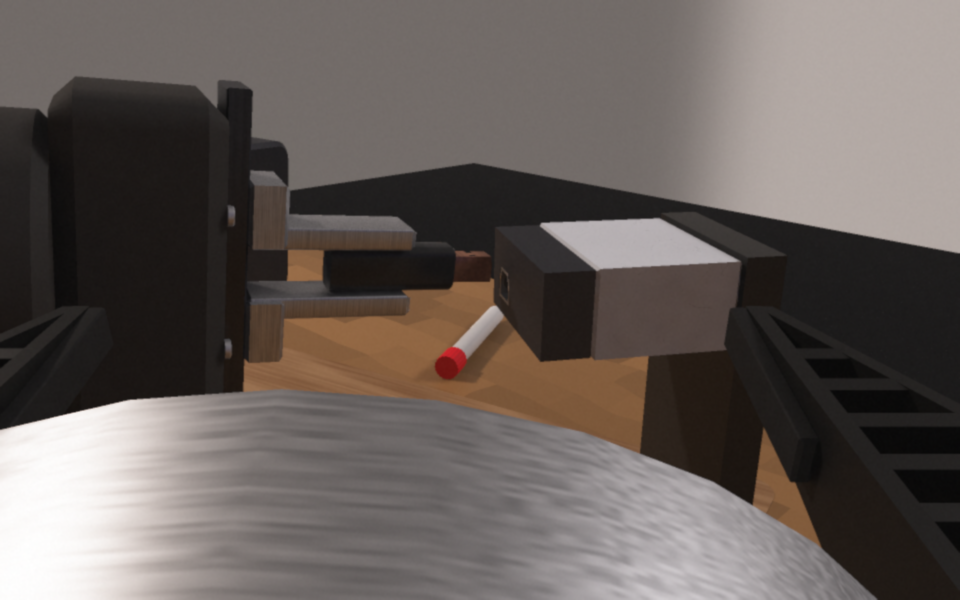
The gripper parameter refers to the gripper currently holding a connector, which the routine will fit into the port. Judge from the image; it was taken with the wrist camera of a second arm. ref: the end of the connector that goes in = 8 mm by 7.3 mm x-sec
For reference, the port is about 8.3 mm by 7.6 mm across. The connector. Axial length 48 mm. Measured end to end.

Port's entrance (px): (504, 285)
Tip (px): (486, 265)
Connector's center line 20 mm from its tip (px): (422, 266)
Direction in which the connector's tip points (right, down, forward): [0.92, -0.02, 0.40]
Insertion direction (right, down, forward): [0.97, -0.06, 0.23]
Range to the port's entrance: 24.8 cm
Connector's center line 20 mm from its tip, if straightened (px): (419, 269)
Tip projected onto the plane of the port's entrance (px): (499, 265)
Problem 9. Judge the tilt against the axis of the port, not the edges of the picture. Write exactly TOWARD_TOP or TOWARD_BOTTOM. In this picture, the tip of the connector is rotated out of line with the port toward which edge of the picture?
TOWARD_BOTTOM
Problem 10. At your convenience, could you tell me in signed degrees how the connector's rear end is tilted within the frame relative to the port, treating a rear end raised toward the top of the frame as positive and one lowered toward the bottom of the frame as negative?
+2°
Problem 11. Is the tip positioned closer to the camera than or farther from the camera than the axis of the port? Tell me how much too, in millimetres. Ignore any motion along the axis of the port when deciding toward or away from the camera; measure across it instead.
4.0 mm farther
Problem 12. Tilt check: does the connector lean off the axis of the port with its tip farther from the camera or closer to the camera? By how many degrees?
11° farther
